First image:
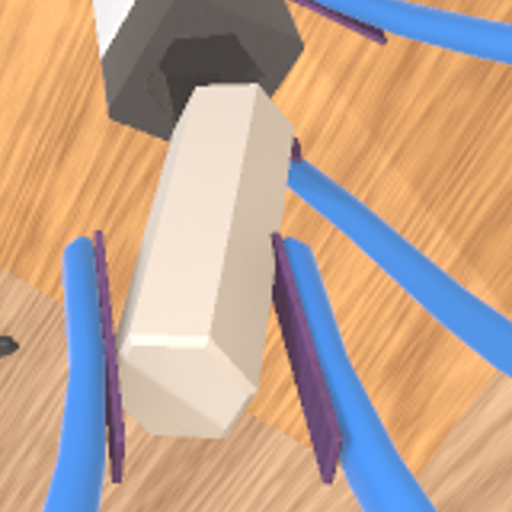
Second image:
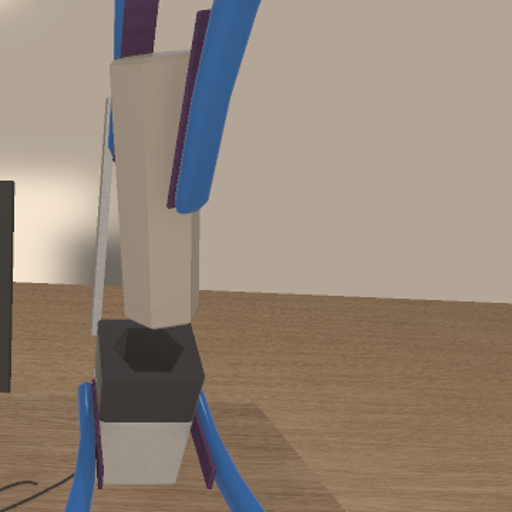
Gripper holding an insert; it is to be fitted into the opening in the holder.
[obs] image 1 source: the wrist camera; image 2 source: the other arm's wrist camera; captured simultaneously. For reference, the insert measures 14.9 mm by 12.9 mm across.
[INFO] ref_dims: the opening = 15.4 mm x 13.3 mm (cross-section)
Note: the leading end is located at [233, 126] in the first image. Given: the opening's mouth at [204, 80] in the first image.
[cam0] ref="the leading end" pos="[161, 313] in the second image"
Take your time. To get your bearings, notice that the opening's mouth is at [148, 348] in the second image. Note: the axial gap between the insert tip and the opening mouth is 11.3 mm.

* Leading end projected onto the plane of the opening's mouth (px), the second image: [154, 353]

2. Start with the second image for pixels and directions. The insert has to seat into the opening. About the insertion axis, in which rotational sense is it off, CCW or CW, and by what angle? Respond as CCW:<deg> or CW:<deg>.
CCW:7
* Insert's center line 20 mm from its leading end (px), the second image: [159, 215]

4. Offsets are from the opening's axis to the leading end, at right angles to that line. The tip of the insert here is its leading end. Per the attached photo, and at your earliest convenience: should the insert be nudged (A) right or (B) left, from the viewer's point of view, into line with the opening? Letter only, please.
B
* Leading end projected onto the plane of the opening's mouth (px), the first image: [219, 78]

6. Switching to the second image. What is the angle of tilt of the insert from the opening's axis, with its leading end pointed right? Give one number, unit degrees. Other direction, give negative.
10
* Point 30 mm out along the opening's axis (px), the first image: [242, 222]

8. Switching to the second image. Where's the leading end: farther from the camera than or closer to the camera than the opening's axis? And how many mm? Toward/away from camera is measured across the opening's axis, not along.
1.4 mm closer

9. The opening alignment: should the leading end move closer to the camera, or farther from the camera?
Farther
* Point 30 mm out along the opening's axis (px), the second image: [168, 227]
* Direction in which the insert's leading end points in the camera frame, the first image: [0.27, -0.52, 0.81]

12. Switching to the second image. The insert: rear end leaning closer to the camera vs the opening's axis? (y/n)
No

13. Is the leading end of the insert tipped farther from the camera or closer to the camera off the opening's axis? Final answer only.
Closer
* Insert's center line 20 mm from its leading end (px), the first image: [212, 224]

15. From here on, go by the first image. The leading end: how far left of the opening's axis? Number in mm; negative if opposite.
-2.0

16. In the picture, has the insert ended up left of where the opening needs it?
No
